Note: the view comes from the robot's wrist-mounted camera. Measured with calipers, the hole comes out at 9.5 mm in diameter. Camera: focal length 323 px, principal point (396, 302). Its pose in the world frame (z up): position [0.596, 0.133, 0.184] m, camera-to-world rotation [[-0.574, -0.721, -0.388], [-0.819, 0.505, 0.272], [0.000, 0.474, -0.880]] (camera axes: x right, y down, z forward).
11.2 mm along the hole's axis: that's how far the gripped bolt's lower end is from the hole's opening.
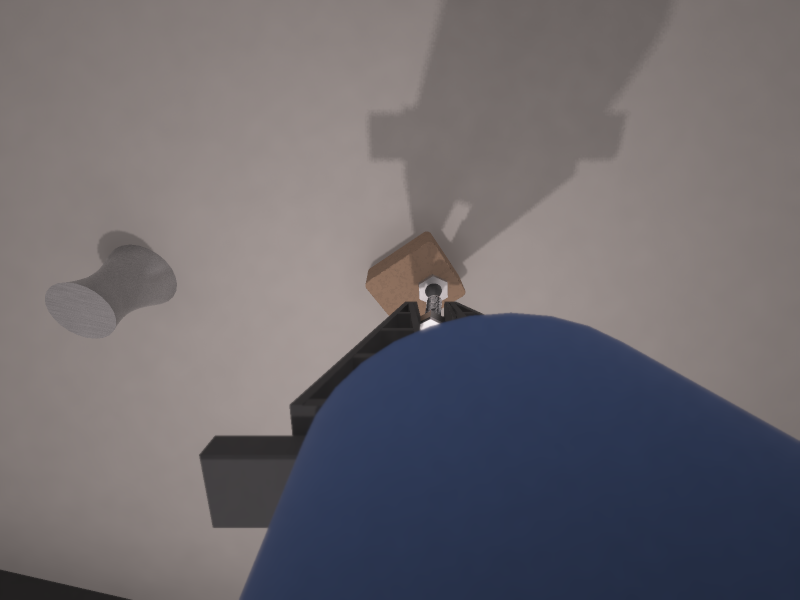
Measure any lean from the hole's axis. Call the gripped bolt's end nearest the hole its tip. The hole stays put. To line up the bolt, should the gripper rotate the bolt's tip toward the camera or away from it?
Rotate the tip 2° toward the camera.
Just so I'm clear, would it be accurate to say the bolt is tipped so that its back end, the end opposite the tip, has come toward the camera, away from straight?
Yes
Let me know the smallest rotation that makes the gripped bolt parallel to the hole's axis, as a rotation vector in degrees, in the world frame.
[7, -5, 0]
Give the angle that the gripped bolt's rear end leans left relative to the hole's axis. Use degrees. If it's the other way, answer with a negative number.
+9
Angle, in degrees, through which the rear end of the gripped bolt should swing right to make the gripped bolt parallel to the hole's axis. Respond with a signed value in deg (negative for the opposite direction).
+9
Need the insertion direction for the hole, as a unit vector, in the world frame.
[0.00, 0.00, -1.00]
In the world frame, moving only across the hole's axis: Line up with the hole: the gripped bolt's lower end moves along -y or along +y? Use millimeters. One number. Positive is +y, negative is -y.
-0.7
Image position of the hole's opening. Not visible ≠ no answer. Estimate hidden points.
(433, 291)
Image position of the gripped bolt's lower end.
(434, 301)
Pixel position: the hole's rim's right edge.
(441, 289)
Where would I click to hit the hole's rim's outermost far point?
(435, 298)
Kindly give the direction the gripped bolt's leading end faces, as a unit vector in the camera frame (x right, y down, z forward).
[0.16, -0.47, 0.87]
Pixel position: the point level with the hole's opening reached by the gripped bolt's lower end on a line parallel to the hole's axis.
(432, 291)
